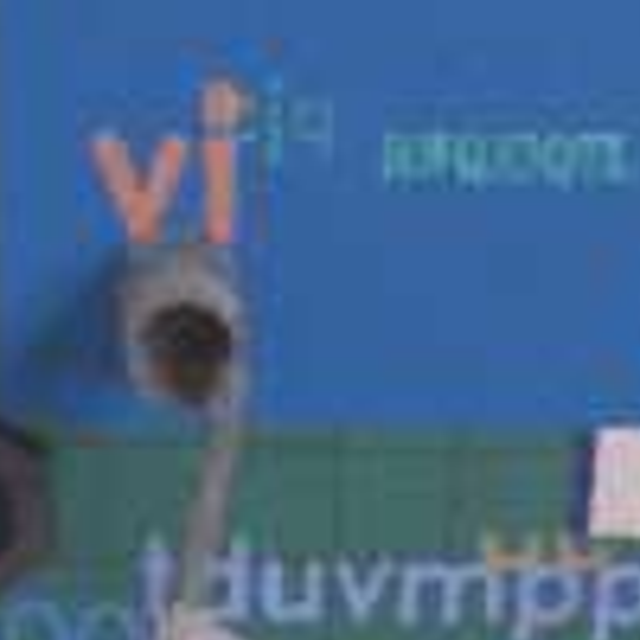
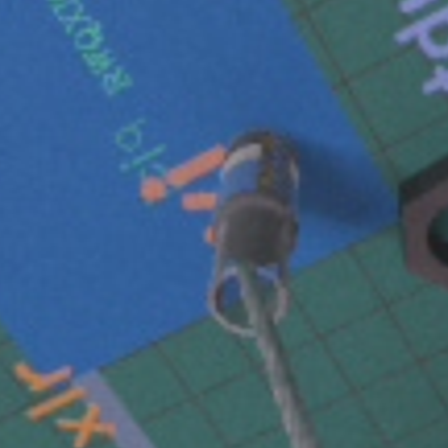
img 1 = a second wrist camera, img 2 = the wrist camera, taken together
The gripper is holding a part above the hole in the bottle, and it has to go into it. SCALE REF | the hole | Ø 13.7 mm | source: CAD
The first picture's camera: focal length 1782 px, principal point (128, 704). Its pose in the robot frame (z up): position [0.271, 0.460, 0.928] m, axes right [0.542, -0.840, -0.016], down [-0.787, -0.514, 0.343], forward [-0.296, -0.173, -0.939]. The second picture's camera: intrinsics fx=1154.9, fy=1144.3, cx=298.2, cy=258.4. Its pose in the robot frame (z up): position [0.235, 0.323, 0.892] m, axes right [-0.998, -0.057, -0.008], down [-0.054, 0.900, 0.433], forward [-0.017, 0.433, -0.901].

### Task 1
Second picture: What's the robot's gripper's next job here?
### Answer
Tilt the part's back end 12 degrees left, pivoting on its leading end. Move the part 0.73 cm farther from the camera. Then push it straight in.
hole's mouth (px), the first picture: (184, 352)
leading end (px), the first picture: (232, 377)
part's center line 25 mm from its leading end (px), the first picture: (218, 443)
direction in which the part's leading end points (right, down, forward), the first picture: [0.12, -0.50, 0.86]
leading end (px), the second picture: (244, 269)
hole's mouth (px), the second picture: (247, 300)
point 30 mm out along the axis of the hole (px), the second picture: (239, 375)
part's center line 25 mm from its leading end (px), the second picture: (265, 328)
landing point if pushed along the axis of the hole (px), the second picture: (244, 268)
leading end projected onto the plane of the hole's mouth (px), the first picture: (231, 376)
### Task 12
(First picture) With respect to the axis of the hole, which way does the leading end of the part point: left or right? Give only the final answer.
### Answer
right
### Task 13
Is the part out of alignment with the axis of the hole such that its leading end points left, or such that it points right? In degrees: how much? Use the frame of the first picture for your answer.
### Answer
6 degrees right
